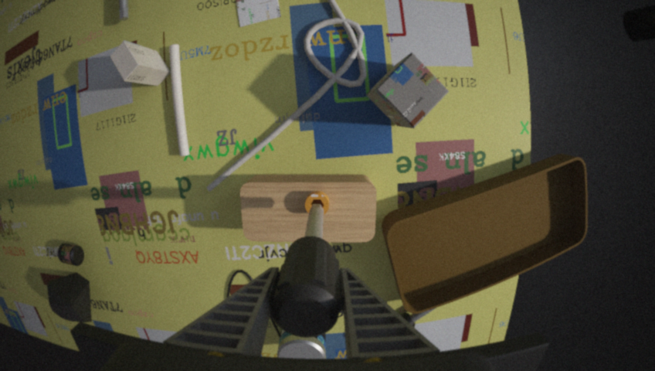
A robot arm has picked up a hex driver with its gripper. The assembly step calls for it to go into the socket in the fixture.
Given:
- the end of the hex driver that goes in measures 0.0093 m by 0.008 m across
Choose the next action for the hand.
It's lined up and straight, so push it straight in.

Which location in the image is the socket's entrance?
(317, 205)

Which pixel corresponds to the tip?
(316, 209)

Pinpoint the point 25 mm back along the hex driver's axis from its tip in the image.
(315, 221)

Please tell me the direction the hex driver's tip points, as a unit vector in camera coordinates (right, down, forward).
[0.00, -0.22, 0.98]

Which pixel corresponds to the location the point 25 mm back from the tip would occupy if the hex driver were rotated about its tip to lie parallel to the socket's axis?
(315, 221)

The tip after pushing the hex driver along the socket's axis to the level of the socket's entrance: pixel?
(317, 205)
